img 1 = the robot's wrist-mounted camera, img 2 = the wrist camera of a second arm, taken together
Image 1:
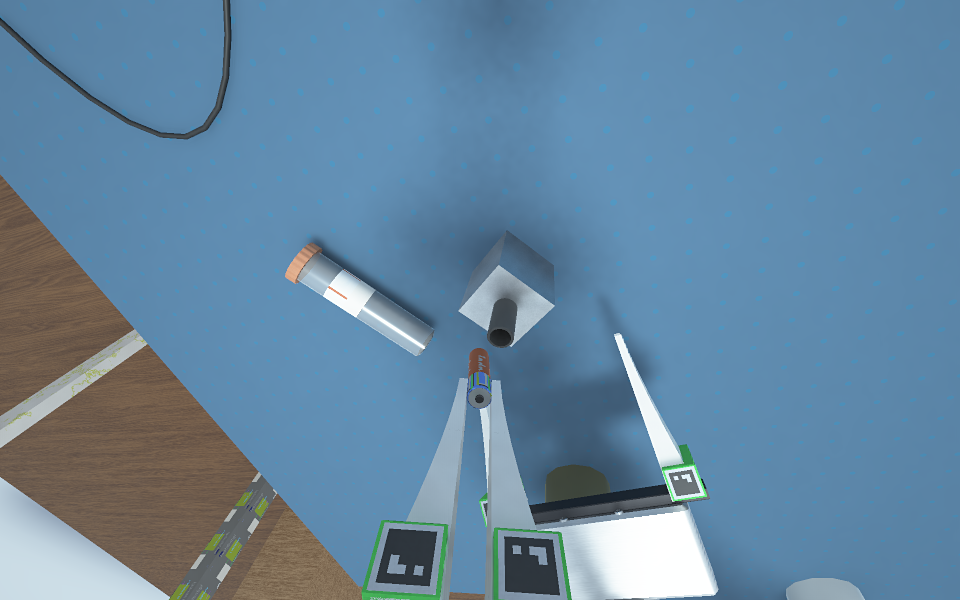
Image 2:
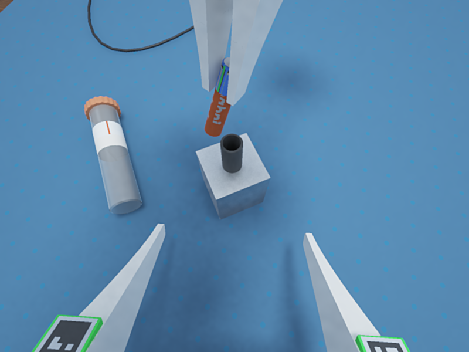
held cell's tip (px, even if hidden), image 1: (478, 356)
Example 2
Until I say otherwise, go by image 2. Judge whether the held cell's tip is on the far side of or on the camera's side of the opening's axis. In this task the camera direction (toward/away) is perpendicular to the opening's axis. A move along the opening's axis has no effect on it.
far side
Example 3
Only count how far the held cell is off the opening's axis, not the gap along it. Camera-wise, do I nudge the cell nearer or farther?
nearer
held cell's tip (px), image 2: (212, 130)
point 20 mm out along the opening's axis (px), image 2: (231, 123)
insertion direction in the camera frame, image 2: [0.00, 0.42, 0.91]
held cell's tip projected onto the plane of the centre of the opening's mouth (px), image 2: (214, 141)
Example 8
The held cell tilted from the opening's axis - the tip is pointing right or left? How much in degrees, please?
18 degrees left
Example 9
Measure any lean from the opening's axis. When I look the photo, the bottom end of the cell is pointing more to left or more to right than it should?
left
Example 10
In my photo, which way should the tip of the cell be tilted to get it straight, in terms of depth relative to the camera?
Away from the camera
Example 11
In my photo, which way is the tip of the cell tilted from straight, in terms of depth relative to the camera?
Toward the camera
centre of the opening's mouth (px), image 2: (231, 142)
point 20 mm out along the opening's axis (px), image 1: (496, 361)
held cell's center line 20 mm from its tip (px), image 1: (479, 373)
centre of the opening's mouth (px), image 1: (500, 337)
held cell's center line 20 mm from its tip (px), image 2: (221, 104)
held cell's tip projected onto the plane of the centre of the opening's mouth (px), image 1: (482, 343)
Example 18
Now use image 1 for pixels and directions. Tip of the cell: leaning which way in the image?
Left
